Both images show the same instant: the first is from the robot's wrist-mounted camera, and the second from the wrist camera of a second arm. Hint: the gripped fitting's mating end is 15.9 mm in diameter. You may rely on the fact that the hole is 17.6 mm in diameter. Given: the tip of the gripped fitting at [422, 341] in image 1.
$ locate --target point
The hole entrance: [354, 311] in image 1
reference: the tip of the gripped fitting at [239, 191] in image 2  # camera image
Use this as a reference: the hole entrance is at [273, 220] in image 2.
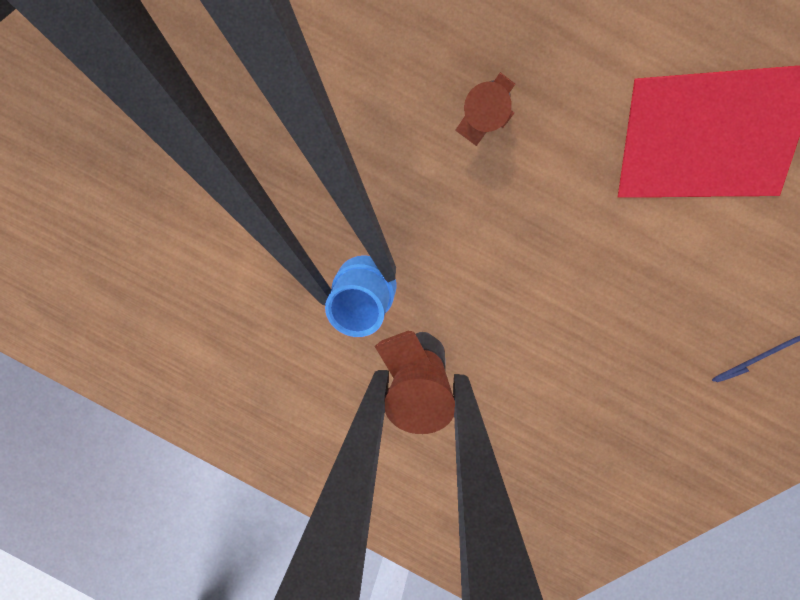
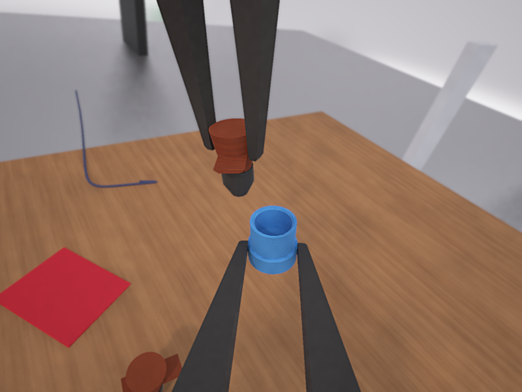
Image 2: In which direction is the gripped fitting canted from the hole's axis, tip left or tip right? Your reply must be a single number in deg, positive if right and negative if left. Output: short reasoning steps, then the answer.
Tip at [239, 191]
30 mm back along its center line: [233, 138]
If it were straight, that would be at [236, 139]
The difference has a component of 3.1 px left
At about 2.2 px/mm, that's 3.1 / 2.2 = 1.4 mm
Its rear end leans asin(1.4 / 30) = 3° that way, so its tip points right
Answer: 3

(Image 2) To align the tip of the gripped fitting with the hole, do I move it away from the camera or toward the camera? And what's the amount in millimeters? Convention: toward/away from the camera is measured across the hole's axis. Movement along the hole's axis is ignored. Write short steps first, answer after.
Image 2: tip at [239, 191], hole at [273, 220]
Image 1: tip at [422, 341], hole at [354, 311]
Let g be the gap along the axis, d the offset away from image 2's camera, and s the offset to the right in image 2
s ≈ -16.2 mm
In image 2 it looks 14.3 mm out along the axis: 0.73 g + 0.68 d + 0.06 s = 14.3
In image 1 it looks 27.2 mm across the axis (right is positive): 0.8 d - 0.6 s = 27.2
Solving: g = 0.6 mm, d = 21.8 mm
Answer: Toward, 21.8 mm

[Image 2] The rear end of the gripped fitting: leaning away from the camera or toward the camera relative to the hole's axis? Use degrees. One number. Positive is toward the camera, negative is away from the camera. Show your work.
Tip at [239, 191]
30 mm back along its center line: [233, 138]
If it were straight, that would be at [236, 139]
The difference has a component of 0.8 px away from the camera
At about 1.04 px/mm, that's 0.8 / 1.04 = 0.8 mm
Its rear end leans asin(0.8 / 30) = 2° that way, so its tip points toward the camera
Answer: -2
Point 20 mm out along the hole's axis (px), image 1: [341, 342]
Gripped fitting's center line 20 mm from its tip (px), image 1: [421, 375]
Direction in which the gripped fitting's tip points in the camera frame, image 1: [0.07, -0.47, 0.88]
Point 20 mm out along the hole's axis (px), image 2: [274, 185]
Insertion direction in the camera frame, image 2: [0.00, 0.78, 0.62]
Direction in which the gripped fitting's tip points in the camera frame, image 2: [0.05, 0.80, 0.60]
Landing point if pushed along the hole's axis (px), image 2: [239, 192]
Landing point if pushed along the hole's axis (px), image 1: [422, 341]

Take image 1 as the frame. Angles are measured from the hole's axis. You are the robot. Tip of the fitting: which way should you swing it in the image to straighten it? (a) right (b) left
a

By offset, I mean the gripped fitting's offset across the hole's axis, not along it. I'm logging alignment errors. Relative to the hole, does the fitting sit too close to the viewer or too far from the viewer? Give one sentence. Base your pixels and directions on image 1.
It sits too far from the viewer.
